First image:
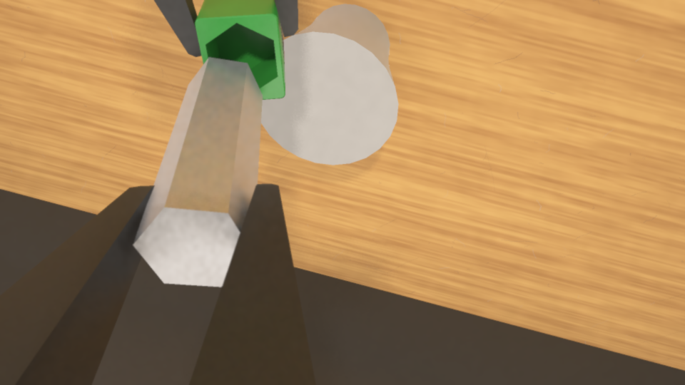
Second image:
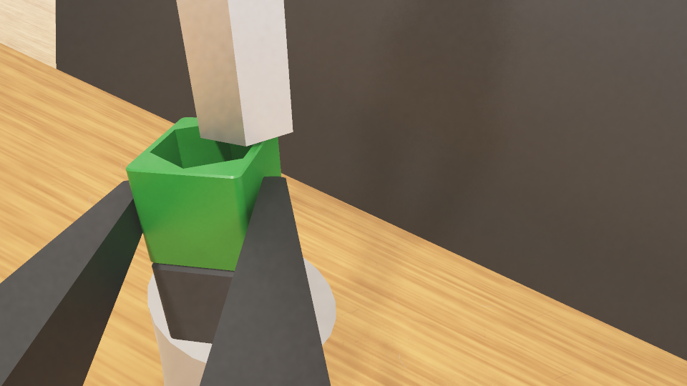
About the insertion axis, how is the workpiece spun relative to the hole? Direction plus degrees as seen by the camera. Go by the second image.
CCW 17°
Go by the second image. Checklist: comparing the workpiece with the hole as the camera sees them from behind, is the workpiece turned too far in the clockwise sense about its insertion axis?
No
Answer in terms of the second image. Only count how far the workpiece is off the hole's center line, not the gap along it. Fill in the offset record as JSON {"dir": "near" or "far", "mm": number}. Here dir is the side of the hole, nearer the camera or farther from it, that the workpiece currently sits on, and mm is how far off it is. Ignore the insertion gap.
{"dir": "far", "mm": 5.6}
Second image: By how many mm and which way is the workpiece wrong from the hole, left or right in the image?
9.9 mm right
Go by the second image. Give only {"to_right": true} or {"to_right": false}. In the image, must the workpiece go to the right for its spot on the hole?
{"to_right": false}
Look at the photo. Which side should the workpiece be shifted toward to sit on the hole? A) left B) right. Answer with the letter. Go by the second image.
A
